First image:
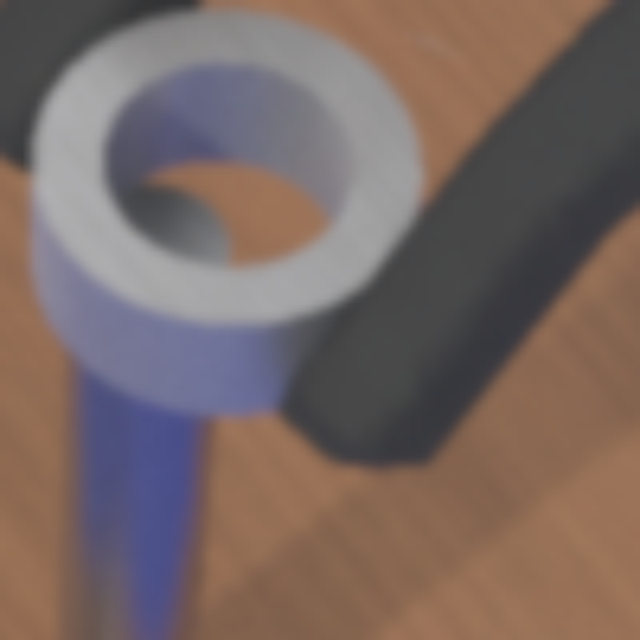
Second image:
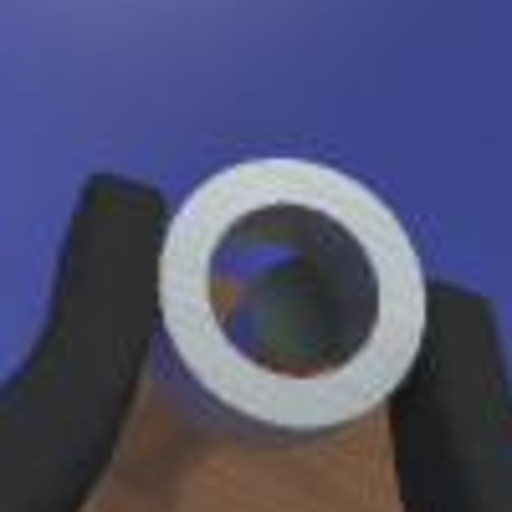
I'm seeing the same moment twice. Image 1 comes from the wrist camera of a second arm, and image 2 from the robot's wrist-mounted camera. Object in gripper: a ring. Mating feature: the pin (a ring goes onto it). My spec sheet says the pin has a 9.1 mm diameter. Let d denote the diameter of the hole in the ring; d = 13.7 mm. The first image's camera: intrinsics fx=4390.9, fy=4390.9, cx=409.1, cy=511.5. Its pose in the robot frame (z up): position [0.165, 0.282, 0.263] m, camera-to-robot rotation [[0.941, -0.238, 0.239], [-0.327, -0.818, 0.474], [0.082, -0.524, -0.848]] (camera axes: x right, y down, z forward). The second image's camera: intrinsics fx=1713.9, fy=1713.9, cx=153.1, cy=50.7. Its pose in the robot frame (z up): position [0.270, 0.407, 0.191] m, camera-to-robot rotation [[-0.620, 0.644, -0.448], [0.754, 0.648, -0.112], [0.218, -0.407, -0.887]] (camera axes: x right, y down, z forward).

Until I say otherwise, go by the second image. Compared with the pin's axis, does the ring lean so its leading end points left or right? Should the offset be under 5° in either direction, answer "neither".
neither
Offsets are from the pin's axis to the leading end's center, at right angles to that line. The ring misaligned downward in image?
Yes
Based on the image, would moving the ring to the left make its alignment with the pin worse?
Yes
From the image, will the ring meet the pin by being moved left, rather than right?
No
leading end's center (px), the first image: [220, 261]
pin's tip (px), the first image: [149, 248]
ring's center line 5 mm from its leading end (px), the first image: [224, 208]
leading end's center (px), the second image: [260, 321]
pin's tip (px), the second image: [305, 310]
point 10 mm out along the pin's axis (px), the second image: [344, 274]
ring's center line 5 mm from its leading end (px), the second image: [278, 304]
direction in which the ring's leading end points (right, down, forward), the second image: [-0.22, 0.41, 0.89]
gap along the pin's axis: 0 mm
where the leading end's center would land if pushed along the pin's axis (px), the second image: [259, 322]
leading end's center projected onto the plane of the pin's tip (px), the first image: [219, 265]
